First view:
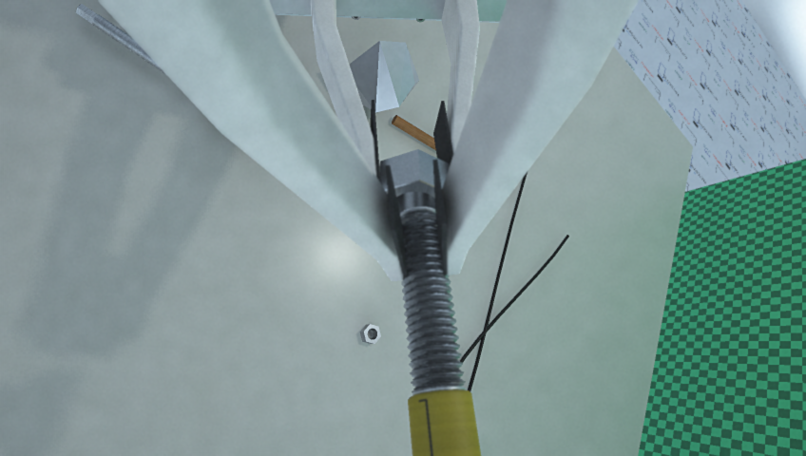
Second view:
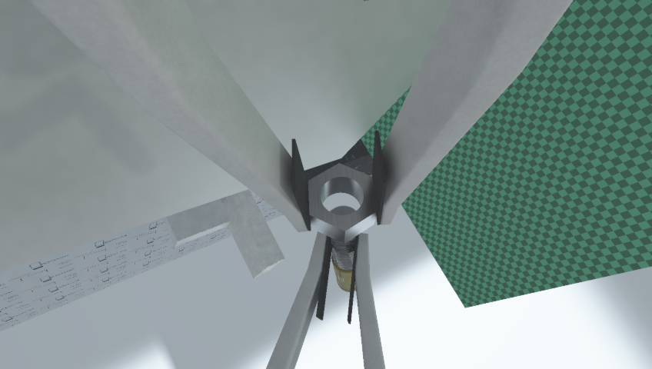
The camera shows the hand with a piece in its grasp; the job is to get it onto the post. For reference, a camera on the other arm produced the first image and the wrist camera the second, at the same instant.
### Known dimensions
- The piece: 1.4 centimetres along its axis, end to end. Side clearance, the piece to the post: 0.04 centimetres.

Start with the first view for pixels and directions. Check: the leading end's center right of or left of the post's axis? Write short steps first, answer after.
Leading end at [414, 205], post at [418, 217]
Gap along the axis ≈ 6.5 mm
Pushed straight on, it lands at [416, 221]
Its miss has a component of 2.4 px left
Scale that way ≈ 2.85 px/mm
Offset = 2.4 / 2.85 = 0.8 mm
Final answer: left

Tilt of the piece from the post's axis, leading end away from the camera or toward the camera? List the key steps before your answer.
Leading end at [414, 205]
10 mm back along its center line: [413, 183]
If it were straight, that would be at [411, 182]
The difference has a component of 0.8 px away from the camera
At about 1.51 px/mm, that's 0.8 / 1.51 = 0.5 mm
Its tail end leans asin(0.5 / 10) = 3° that way, so its leading end points toward the camera
Final answer: toward

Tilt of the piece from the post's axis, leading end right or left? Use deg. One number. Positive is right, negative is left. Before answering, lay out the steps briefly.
Leading end at [414, 205]
10 mm back along its center line: [413, 183]
If it were straight, that would be at [411, 182]
The difference has a component of 1.7 px right
At about 2.69 px/mm, that's 1.7 / 2.69 = 0.6 mm
Its tail end leans asin(0.6 / 10) = 3° that way, so its leading end points left
Final answer: -3

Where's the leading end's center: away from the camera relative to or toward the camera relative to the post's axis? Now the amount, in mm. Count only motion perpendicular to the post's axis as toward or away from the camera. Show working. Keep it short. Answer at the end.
The first view: leading end at [414, 205], post at [418, 217]
The second view: leading end at [341, 210], post at [343, 221]
Let g be the gap along the axis, d the offset away from the first view's camera, and s the offset to the right in the first view
s ≈ -0.8 mm
In the first view it looks 4.5 mm out along the axis: 0.87 g - 0.49 d = 4.5
In the second view it looks 4.7 mm out along the axis: 0.35 g + 0.92 d - 0.19 s = 4.7
Solving: g = 6.6 mm, d = 2.5 mm
Final answer: 2.5 mm away
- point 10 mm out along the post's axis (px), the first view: [415, 193]
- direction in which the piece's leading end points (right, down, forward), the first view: [0.02, 0.86, -0.52]
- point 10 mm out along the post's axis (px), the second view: [342, 212]
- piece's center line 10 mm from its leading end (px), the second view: [341, 199]
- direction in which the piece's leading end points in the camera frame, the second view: [0.01, 0.49, 0.87]
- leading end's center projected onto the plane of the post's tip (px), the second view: [341, 216]

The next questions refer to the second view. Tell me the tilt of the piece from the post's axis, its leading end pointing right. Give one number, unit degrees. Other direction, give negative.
-4

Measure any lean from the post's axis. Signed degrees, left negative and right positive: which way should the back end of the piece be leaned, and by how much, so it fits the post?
-4°
